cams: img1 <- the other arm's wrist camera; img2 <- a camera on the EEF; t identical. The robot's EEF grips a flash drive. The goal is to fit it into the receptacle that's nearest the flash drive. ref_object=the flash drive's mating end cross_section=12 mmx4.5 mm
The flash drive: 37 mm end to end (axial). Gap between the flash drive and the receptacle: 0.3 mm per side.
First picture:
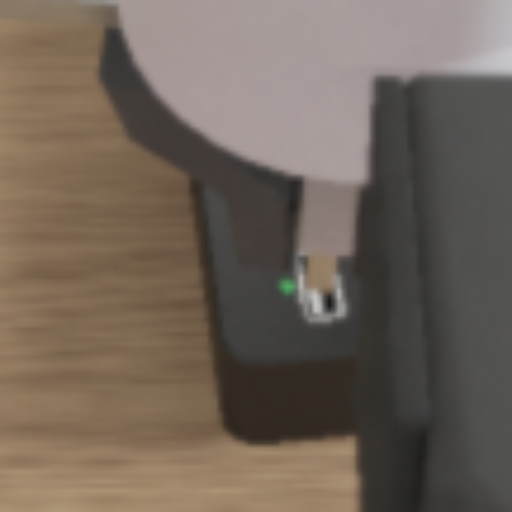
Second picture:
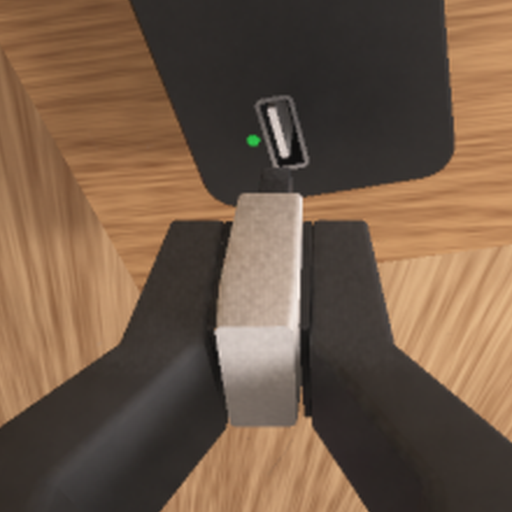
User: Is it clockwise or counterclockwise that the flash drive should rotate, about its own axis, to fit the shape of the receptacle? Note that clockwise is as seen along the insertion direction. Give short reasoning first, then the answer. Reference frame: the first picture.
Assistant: Across its tip, its midline runs from (306, 261) to (335, 264)
Matched to the receptacle, that would run from (306, 263) to (335, 261)
So it's rolled about 12° clockwise
=> counterclockwise
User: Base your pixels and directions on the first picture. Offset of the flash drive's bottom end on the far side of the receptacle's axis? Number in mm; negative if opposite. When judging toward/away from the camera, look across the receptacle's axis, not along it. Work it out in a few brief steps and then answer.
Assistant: The first picture: tip at (320, 262), receptacle at (319, 284)
The second picture: tip at (278, 200), receptacle at (282, 134)
Let g be the gap along the axis, d the offset away from the first picture's camera, and s the offset to the right in the first picture
s ≈ 0.1 mm
In the first picture it looks 3.5 mm out along the axis: 0.6 g + 0.8 d = 3.5
In the second picture it looks 10.4 mm out along the axis: 0.48 g - 0.86 d - 0.2 s = 10.4
Solving: g = 12.6 mm, d = -5.1 mm
=> -5.1
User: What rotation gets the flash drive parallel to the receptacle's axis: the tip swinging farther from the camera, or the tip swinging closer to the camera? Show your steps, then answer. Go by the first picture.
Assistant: Tip at (320, 262)
10 mm back along its center line: (325, 221)
If it were straight, that would be at (323, 222)
The difference has a component of 2.2 px farther from the camera
At about 5.11 px/mm, that's 2.2 / 5.11 = 0.4 mm
Its rear end leans asin(0.4 / 10) = 2° that way, so its tip points closer to the camera
=> farther
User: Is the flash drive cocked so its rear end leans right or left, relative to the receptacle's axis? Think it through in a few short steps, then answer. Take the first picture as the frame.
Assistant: Tip at (320, 262)
10 mm back along its center line: (325, 221)
If it were straight, that would be at (323, 222)
The difference has a component of 2.7 px right
At about 6.54 px/mm, that's 2.7 / 6.54 = 0.4 mm
Its rear end leans asin(0.4 / 10) = 2° that way, so its tip points left
=> right
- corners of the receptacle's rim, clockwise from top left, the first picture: (298, 256), (328, 253), (340, 314), (309, 317)
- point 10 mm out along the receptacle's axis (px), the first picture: (321, 247)
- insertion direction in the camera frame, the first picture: [-0.01, 0.67, 0.74]
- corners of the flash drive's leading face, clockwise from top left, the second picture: (262, 167), (291, 167), (293, 230), (266, 230)
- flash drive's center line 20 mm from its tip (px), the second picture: (269, 280)
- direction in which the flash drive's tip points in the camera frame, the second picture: [-0.01, -0.58, 0.82]
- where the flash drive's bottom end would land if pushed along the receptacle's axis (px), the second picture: (285, 160)
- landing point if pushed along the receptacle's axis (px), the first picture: (318, 310)
